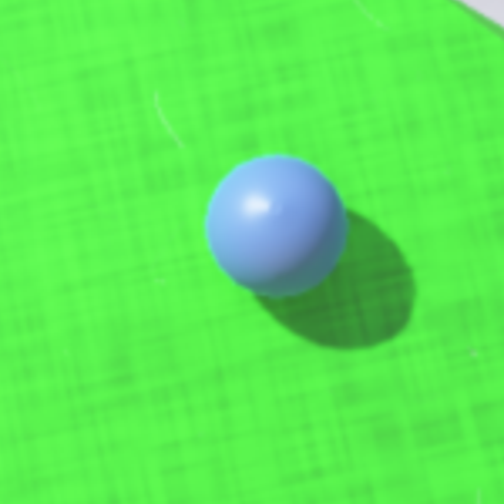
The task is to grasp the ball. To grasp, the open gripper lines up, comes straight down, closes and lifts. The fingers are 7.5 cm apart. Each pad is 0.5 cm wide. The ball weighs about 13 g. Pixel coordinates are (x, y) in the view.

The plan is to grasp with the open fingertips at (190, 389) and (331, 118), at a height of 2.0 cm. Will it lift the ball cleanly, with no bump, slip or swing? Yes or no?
Yes
